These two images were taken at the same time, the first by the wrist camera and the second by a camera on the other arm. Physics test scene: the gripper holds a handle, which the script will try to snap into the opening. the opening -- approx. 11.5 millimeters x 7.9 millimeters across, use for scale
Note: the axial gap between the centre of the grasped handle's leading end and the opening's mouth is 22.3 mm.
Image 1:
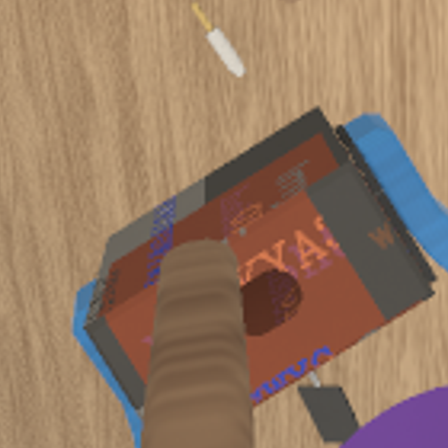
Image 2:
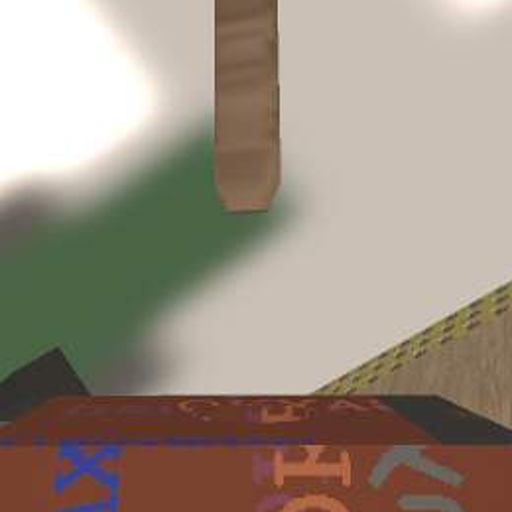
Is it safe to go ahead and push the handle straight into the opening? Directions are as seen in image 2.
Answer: No. Turn the handle 22° anticlockwise, as seen from its rear end. Shift the handle 0.0186 m toward the viewer. Then guide it straight in.
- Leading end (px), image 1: [199, 254]
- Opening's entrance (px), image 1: [264, 302]
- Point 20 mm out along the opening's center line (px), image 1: [276, 374]
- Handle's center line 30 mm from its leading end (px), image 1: [198, 389]
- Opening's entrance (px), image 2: [252, 412]
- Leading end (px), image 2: [247, 211]
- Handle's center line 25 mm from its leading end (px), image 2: [246, 38]
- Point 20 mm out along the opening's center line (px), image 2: [250, 204]
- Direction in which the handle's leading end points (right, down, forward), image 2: [0.01, 0.99, -0.15]
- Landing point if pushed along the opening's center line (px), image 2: [248, 383]
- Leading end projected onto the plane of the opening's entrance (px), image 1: [199, 194]
